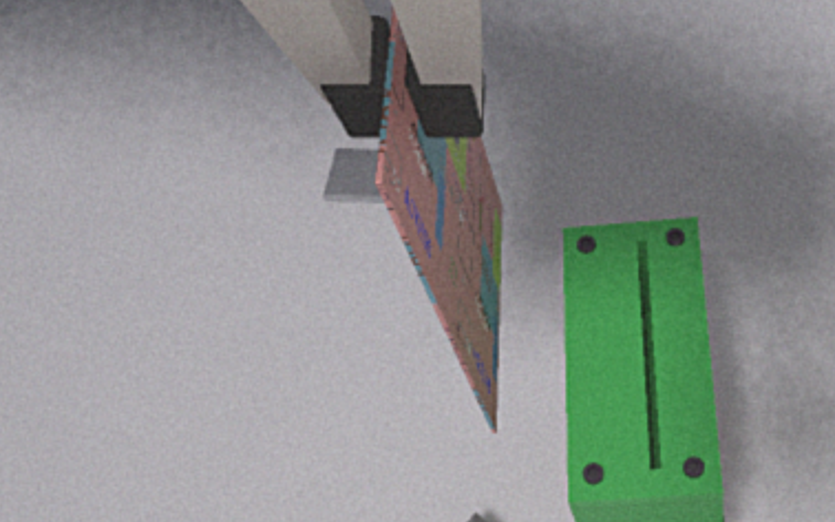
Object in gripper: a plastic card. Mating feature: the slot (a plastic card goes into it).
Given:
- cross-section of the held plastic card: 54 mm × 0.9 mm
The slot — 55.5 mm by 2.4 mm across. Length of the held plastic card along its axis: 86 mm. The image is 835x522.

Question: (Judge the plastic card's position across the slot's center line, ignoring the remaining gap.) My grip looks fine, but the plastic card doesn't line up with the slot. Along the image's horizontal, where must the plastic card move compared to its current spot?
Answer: To the right of it.
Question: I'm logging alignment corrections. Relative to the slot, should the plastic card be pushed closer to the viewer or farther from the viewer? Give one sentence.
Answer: It should be pushed closer to the viewer.
